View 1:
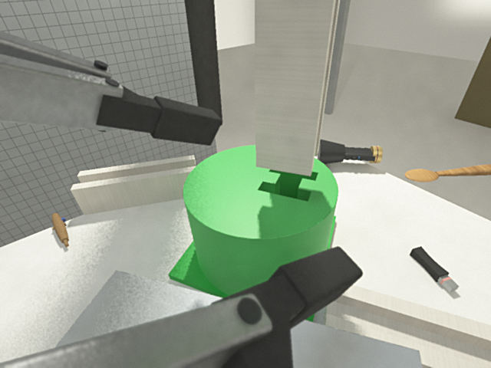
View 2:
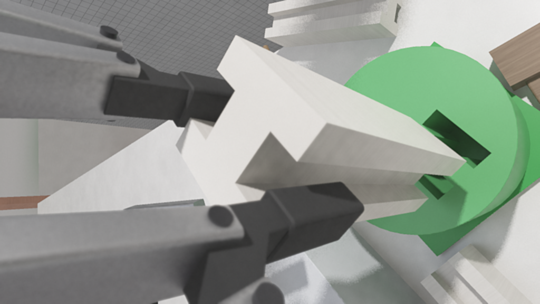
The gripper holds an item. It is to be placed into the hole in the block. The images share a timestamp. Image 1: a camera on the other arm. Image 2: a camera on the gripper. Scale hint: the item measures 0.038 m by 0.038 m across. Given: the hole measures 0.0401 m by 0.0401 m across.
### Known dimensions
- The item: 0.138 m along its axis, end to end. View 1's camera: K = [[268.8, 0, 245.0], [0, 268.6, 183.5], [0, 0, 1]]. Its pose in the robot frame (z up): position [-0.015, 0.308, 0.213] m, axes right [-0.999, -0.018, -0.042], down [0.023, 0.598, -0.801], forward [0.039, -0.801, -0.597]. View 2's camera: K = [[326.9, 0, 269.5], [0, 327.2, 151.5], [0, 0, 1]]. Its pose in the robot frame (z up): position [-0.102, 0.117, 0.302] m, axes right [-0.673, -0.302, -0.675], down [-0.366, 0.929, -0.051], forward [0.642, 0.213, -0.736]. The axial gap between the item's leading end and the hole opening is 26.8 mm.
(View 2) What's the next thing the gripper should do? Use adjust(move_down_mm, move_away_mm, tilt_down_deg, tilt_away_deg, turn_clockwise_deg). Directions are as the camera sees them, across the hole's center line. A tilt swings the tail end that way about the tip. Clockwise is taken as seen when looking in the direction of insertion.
adjust(-7.3, -4.8, 2, 1, 3)
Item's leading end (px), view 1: (288, 158)
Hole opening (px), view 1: (288, 181)
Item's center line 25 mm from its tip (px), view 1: (290, 126)
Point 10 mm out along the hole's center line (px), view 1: (289, 170)
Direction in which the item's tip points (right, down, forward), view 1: [0.03, 0.82, 0.57]
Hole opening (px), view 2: (437, 154)
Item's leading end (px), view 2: (412, 163)
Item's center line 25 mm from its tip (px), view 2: (397, 161)
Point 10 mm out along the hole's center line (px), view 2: (432, 153)
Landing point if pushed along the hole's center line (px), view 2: (427, 164)
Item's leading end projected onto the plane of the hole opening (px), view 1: (286, 187)

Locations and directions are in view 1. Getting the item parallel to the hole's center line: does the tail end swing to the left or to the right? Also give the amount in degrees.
0 deg

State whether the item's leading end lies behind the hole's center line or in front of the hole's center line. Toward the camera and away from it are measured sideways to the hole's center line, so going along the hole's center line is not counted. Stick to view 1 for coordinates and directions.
In front

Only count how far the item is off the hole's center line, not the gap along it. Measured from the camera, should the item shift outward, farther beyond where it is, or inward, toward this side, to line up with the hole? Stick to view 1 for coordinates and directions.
Outward

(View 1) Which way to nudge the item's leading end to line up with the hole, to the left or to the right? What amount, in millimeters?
Right, 1.4 mm
